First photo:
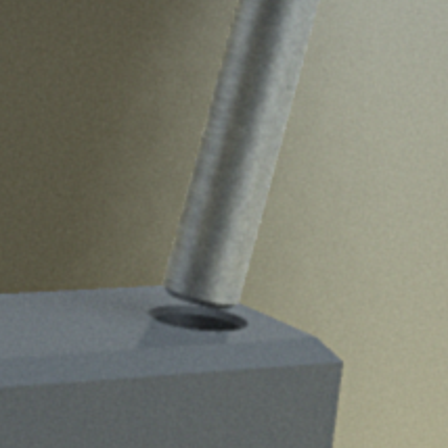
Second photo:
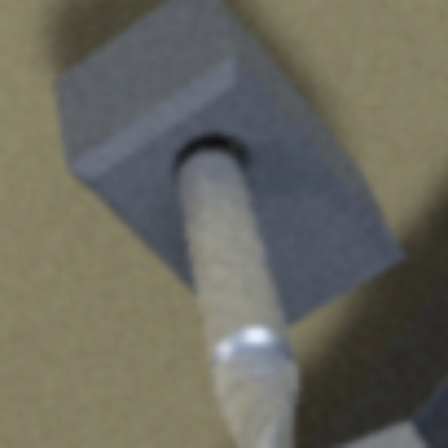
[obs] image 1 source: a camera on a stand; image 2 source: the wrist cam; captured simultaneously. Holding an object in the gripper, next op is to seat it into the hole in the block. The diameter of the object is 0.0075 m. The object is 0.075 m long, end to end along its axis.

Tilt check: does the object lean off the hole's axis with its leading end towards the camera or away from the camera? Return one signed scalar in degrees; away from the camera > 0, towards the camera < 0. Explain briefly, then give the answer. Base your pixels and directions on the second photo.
Leading end at (209, 176)
30 mm back along its center line: (248, 344)
If it were straight, that would be at (275, 378)
The difference has a component of 36.7 px towards the camera
At about 7.55 px/mm, that's 36.7 / 7.55 = 4.9 mm
Its back end leans asin(4.9 / 30) = 9° that way, so its leading end points away from the camera
Answer: +9
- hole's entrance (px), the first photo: (198, 318)
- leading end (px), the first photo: (198, 300)
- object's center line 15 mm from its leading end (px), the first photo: (238, 148)
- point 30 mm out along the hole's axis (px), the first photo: (234, 6)
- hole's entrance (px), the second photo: (211, 166)
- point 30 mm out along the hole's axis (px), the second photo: (277, 363)
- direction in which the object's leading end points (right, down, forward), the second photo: [0.00, -0.37, 0.93]
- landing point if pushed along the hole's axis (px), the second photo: (206, 167)
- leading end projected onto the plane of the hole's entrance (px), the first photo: (196, 316)

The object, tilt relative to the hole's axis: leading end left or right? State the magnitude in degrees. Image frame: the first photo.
8° left

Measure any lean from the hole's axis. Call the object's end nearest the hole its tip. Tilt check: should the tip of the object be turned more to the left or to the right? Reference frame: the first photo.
right
